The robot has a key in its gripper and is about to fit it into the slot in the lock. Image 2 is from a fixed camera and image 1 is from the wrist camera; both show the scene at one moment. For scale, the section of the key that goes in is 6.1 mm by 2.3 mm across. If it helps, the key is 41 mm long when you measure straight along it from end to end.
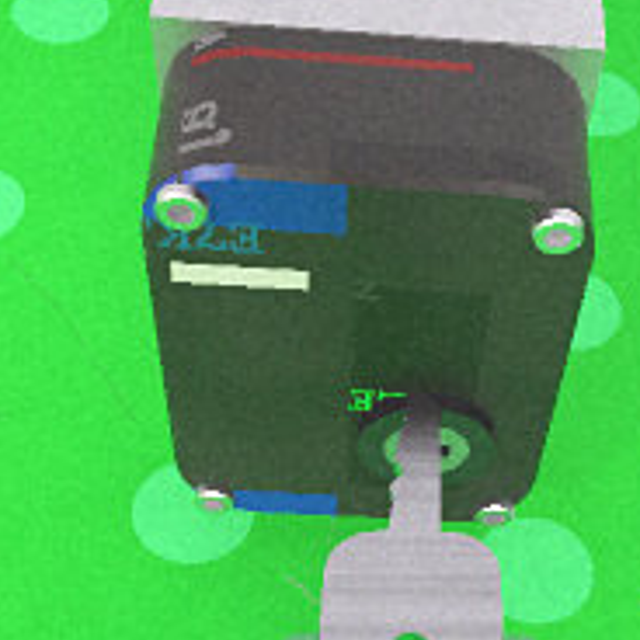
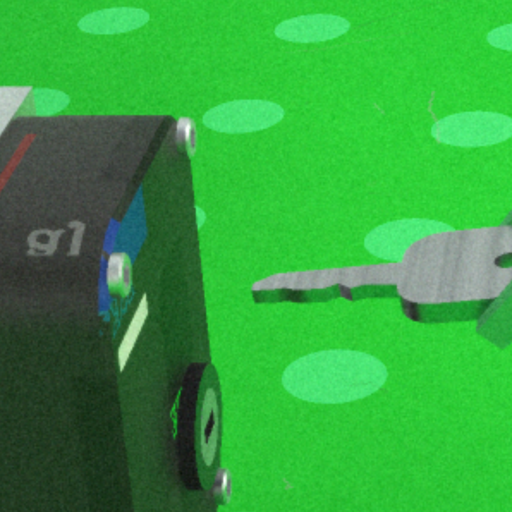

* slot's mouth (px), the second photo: [209, 426]
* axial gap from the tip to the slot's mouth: 9.6 mm
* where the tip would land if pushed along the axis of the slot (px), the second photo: [189, 292]
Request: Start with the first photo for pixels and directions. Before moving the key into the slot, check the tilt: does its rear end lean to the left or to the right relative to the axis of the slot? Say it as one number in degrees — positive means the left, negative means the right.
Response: 0
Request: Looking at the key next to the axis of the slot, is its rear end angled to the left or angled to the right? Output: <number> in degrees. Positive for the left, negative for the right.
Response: 0
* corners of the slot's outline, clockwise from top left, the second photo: [212, 407], [214, 423], [205, 446], [204, 430]
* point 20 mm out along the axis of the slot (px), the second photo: [338, 431]
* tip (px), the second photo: [253, 293]
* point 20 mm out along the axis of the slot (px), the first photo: [424, 573]
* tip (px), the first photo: [415, 397]
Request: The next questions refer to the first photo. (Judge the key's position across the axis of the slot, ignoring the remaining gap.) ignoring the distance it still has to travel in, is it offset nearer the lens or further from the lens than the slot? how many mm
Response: nearer the lens, 25.4 mm
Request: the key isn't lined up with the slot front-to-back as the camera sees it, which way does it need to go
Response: back, away from the camera
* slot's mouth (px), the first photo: [426, 449]
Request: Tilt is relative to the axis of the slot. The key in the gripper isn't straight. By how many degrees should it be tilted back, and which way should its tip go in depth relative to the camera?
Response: 7°, tip toward the camera
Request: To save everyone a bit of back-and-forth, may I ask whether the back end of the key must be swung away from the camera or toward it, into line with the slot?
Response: Away
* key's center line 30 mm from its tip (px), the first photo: [412, 600]
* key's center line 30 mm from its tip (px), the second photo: [459, 274]
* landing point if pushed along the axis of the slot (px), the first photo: [417, 335]
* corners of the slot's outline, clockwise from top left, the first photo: [403, 442], [450, 445], [448, 456], [401, 454]
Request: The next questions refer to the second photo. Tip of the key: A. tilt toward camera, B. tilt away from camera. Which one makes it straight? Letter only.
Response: A
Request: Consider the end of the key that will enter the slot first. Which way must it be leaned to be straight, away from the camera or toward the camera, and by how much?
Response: Toward the camera, 4°
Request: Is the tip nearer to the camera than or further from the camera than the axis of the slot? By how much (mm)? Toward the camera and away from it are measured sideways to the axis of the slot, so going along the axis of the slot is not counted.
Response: nearer, 15.6 mm
